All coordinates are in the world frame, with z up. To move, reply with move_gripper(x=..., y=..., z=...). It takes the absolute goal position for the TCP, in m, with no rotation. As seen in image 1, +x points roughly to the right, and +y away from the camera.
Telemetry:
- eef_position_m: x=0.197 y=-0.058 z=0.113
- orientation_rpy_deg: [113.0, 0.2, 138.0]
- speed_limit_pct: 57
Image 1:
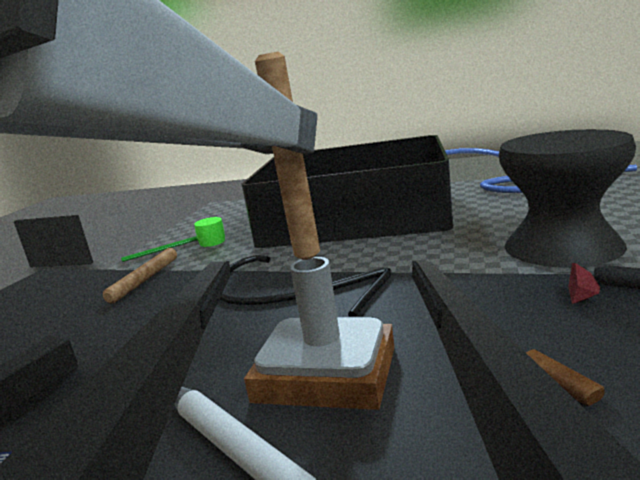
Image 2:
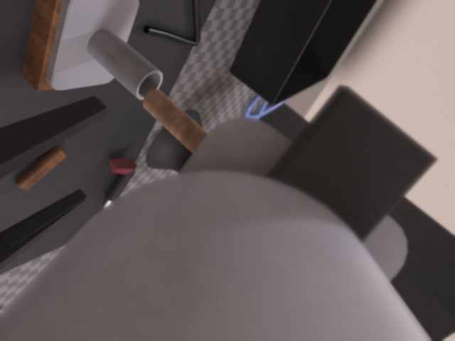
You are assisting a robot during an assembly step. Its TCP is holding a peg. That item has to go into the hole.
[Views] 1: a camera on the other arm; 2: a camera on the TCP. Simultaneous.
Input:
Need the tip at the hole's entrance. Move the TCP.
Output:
move_gripper(x=0.197, y=-0.053, z=0.107)
